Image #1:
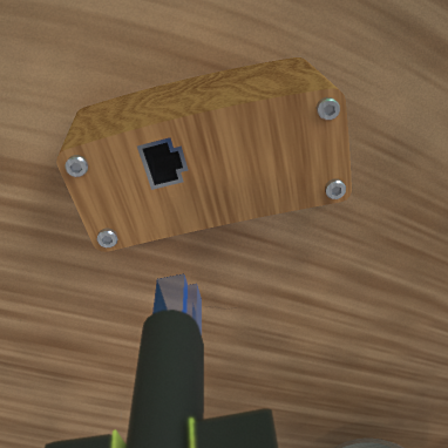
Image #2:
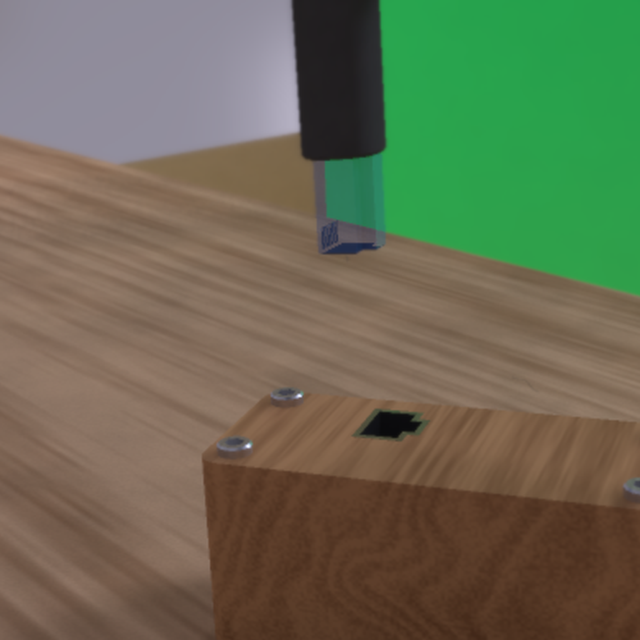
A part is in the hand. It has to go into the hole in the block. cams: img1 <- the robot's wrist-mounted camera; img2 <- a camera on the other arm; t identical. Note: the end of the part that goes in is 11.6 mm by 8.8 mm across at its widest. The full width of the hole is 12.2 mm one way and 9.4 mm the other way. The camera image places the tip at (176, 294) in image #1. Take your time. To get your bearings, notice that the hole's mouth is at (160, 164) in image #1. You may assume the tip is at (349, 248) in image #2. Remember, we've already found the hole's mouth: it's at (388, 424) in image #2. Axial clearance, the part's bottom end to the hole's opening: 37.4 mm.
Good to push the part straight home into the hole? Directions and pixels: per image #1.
No. Tilt the part's tail end 4° to the right and 4° further from the camera, pivoting on its tip. Move the part 3.1 mm to the left and 16.4 mm nearer to the camera. Then guide it straight in.

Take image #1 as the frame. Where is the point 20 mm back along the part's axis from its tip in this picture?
(172, 354)

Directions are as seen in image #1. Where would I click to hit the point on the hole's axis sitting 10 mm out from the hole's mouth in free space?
(160, 180)

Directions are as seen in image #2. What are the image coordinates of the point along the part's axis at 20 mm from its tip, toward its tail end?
(342, 122)

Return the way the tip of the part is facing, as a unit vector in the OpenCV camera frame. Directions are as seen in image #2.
[0.07, 0.95, 0.32]

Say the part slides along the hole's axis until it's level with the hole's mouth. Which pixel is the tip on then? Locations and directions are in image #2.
(355, 458)

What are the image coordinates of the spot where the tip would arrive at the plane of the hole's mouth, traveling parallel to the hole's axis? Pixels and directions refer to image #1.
(173, 213)

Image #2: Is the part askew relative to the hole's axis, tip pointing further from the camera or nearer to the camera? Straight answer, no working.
nearer

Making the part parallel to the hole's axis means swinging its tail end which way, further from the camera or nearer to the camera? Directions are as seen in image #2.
nearer

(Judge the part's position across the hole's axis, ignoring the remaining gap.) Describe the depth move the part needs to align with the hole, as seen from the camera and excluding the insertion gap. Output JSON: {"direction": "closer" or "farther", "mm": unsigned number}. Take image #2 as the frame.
{"direction": "farther", "mm": 15.6}
